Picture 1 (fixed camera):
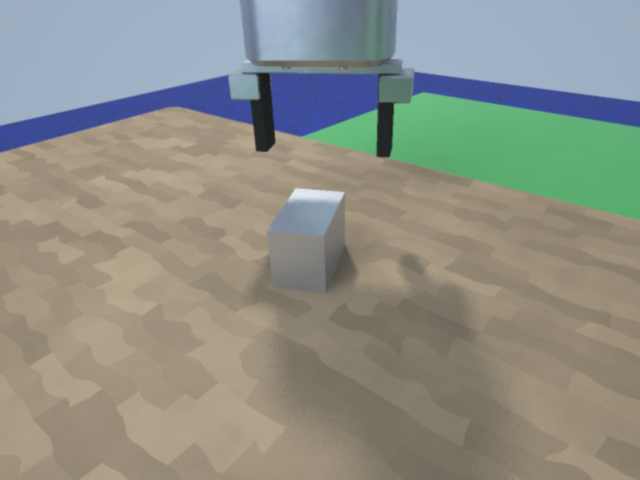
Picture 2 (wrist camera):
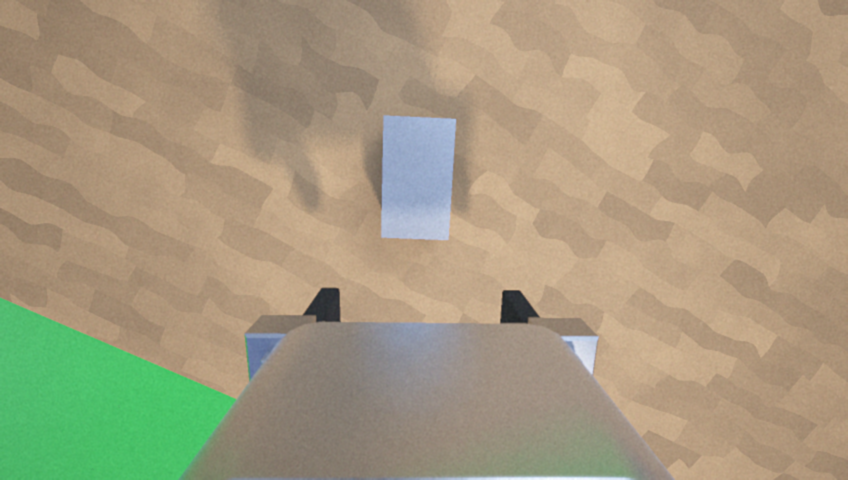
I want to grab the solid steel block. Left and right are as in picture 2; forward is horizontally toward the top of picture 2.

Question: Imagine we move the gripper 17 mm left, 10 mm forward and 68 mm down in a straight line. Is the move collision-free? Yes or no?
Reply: No
